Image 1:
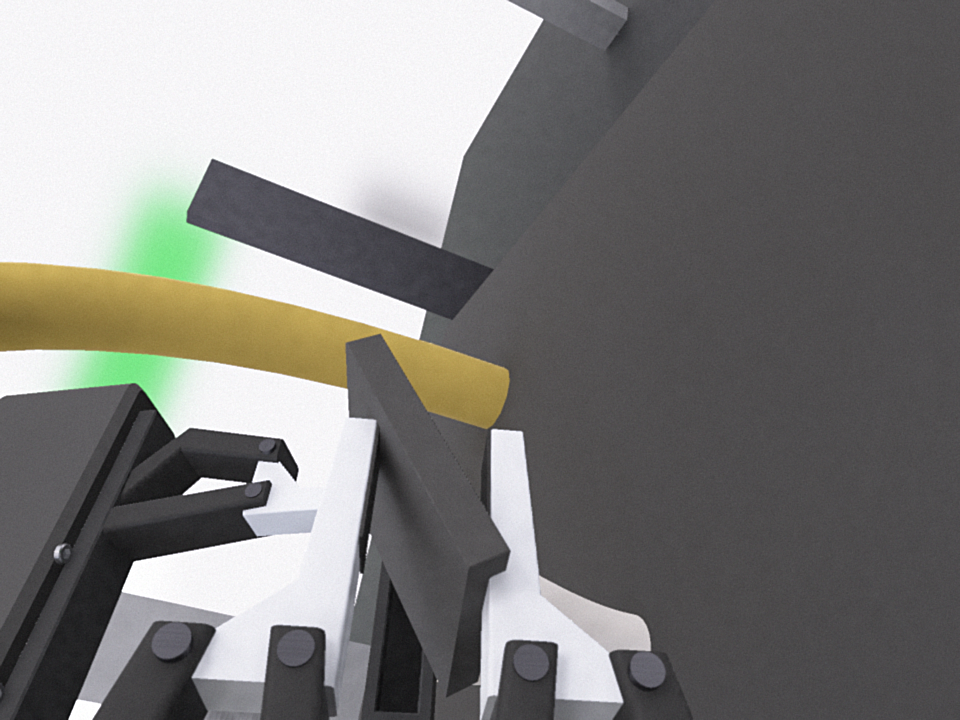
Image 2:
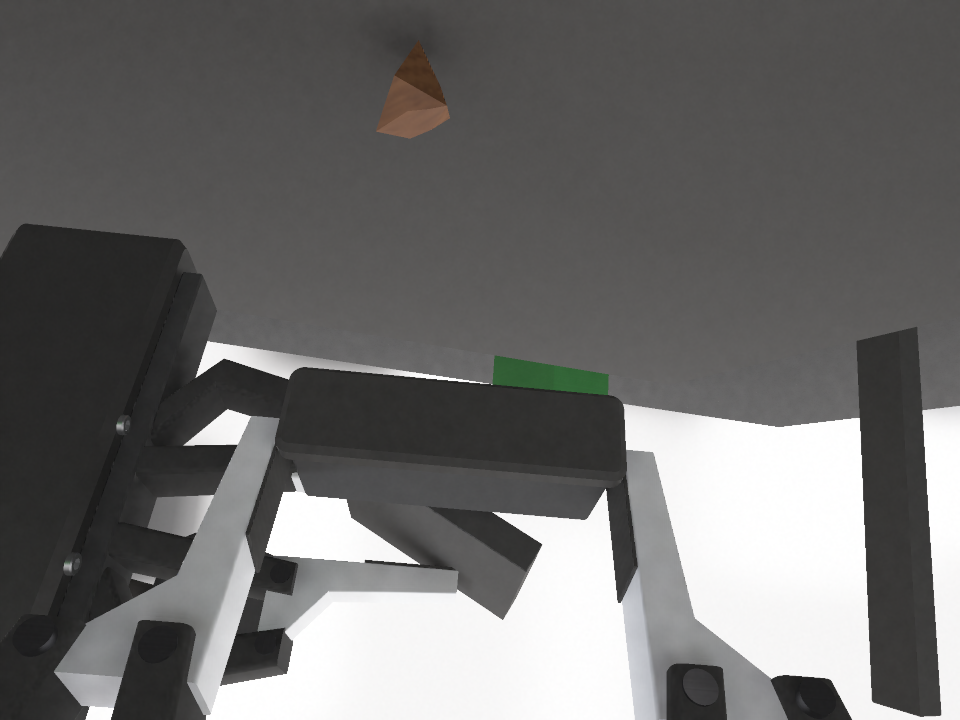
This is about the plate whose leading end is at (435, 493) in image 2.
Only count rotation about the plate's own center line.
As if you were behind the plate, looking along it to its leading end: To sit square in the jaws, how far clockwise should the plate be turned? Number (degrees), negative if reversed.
29
